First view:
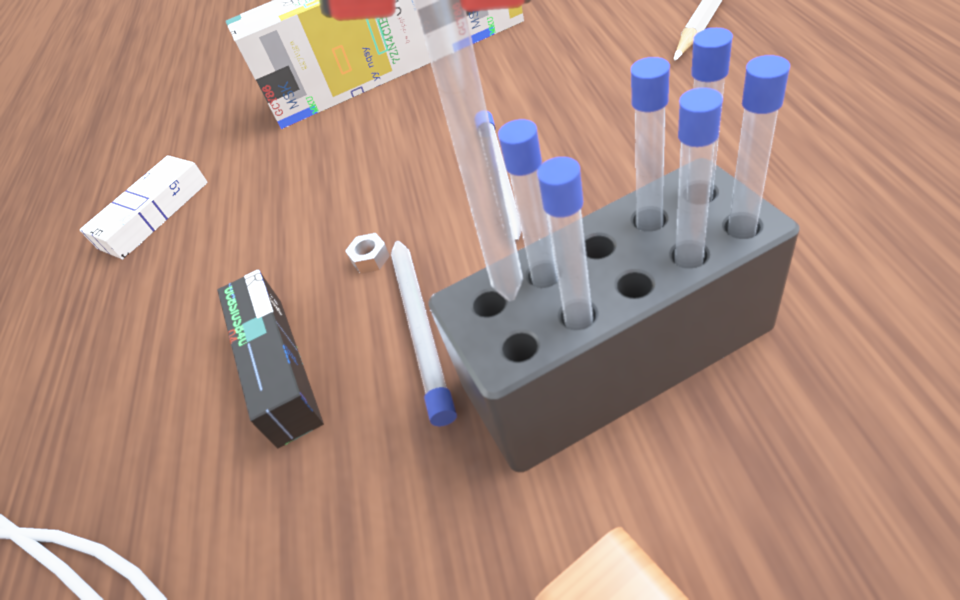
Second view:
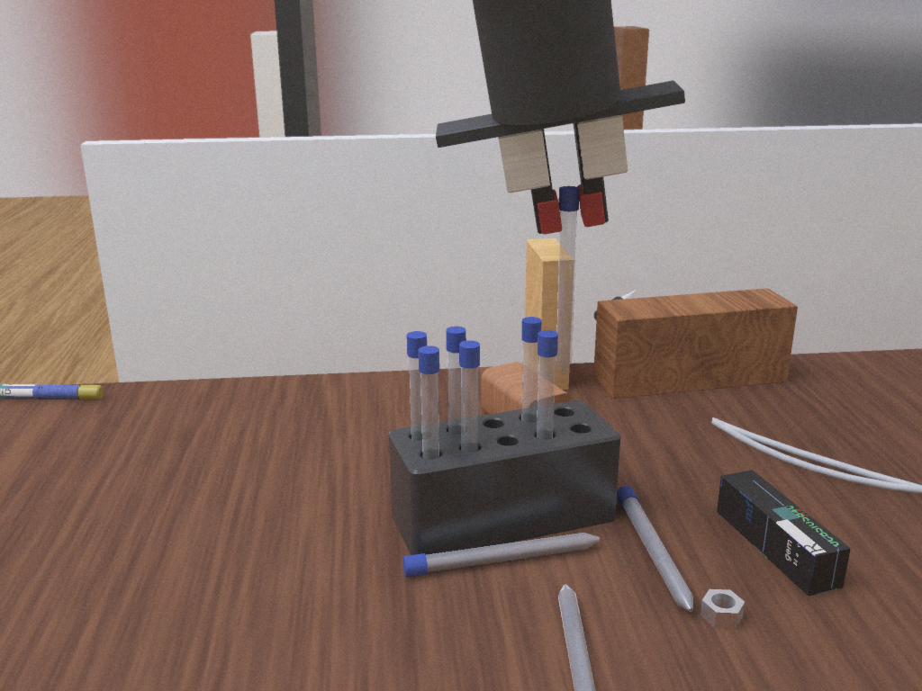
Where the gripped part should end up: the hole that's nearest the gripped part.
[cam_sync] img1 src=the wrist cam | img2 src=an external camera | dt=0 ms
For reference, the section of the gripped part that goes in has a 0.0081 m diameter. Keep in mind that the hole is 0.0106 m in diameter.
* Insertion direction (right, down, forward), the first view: [0.20, 0.63, 0.75]
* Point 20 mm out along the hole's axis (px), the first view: [508, 302]
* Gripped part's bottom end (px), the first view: [511, 298]
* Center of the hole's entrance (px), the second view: [564, 411]

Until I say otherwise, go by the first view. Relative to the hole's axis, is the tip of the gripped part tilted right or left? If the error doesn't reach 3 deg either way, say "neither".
neither

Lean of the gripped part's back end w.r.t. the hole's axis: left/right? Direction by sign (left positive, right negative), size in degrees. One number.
-1
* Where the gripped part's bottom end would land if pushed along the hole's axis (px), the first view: [523, 345]
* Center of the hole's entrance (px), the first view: [519, 345]
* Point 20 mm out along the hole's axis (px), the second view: [565, 376]
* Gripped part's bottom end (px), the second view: [563, 374]
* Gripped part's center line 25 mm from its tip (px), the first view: [494, 230]
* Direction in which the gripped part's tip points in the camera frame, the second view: [0.02, 0.93, 0.38]
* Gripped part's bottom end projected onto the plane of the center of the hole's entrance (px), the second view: [562, 411]

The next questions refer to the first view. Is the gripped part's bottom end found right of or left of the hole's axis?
Right

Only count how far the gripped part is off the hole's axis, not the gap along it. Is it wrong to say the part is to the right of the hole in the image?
No

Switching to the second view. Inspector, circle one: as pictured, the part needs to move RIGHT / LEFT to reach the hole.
Right

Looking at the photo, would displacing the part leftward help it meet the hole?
No
